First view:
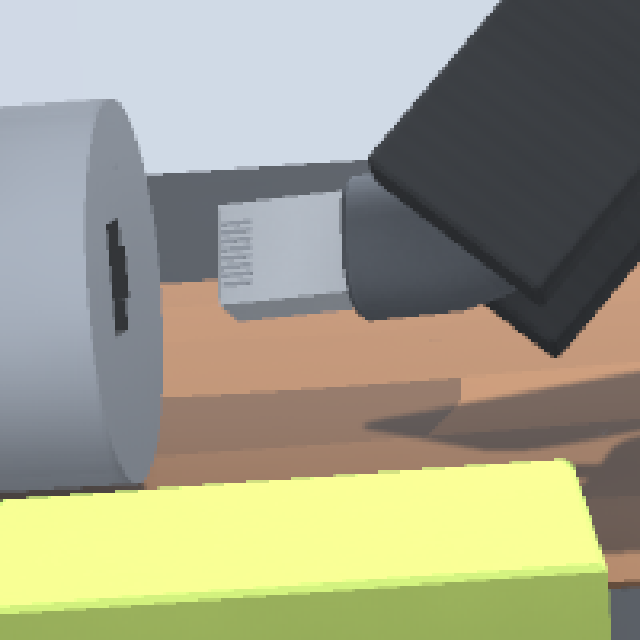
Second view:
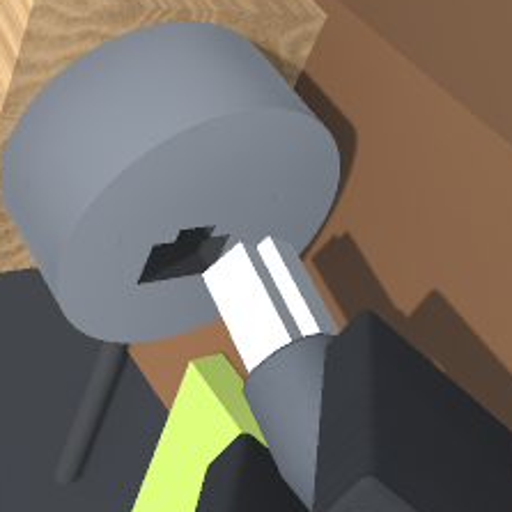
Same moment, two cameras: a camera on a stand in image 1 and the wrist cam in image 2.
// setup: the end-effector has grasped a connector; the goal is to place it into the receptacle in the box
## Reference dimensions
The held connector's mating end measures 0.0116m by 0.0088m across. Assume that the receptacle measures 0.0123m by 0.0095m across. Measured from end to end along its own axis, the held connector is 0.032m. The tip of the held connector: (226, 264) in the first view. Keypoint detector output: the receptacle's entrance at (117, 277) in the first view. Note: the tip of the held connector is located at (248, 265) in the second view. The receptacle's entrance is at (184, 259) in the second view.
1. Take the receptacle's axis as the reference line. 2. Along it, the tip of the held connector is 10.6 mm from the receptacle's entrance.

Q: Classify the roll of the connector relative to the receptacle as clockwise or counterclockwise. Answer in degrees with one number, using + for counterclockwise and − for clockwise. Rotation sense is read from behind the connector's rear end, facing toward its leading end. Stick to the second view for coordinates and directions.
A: -24
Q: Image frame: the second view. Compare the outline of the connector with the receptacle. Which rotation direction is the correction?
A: Counterclockwise
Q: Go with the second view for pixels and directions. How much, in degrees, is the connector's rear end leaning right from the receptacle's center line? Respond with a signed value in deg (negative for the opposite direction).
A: -7
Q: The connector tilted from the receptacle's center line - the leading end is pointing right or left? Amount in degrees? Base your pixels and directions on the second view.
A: right, 7°
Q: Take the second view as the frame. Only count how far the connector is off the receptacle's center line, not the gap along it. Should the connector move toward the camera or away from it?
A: away
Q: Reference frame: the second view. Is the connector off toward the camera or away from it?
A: toward
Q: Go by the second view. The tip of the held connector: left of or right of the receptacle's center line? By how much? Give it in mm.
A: right, 6.4 mm
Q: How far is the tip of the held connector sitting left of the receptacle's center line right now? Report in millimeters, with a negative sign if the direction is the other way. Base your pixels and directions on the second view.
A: -6.4
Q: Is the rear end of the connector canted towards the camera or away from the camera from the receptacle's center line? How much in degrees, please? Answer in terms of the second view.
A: away, 3°
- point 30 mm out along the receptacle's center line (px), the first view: (391, 259)
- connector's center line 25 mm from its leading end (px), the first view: (444, 239)
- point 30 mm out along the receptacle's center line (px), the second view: (300, 432)
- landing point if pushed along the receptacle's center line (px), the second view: (208, 208)
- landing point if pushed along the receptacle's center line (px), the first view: (132, 270)
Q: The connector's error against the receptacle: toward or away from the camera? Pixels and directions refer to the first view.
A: Away
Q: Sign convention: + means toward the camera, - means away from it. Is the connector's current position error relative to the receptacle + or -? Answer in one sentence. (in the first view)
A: The error is -.
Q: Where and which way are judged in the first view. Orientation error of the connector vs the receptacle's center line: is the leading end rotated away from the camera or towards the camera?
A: away
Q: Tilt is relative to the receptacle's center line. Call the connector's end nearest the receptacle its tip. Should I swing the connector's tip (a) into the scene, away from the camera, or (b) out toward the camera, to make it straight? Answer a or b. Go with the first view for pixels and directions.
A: b
